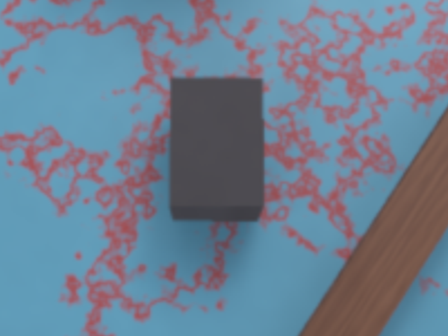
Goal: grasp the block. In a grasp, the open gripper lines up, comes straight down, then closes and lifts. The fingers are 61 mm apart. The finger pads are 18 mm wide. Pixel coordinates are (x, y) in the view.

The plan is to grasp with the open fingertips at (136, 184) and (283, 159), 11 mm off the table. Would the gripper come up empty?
No.
